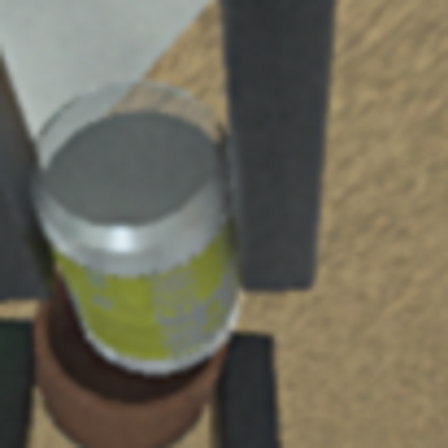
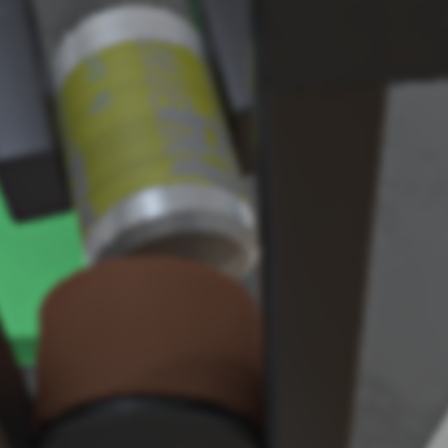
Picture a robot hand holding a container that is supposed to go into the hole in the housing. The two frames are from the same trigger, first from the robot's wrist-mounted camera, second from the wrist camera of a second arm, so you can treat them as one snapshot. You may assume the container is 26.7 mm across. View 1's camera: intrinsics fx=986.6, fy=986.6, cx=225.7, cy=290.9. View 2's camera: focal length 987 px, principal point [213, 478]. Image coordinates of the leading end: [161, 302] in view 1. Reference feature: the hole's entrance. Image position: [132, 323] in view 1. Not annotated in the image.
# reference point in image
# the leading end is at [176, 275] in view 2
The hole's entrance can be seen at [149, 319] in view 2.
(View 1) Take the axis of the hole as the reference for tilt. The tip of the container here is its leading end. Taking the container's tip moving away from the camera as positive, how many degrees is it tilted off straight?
3°
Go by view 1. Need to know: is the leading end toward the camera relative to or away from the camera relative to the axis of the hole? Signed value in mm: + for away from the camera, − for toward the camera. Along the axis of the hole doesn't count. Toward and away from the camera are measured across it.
0.9
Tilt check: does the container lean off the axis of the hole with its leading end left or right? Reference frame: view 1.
Right
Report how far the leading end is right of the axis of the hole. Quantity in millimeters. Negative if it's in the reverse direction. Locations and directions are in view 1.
4.2
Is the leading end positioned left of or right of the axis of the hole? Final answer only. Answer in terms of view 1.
Right
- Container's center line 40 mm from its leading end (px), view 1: [130, 164]
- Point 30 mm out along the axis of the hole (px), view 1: [145, 231]
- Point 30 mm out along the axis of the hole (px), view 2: [148, 157]
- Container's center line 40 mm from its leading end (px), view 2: [128, 74]
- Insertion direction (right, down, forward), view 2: [0.03, 0.93, -0.37]
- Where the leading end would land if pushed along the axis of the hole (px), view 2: [177, 318]
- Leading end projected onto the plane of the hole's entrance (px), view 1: [157, 323]
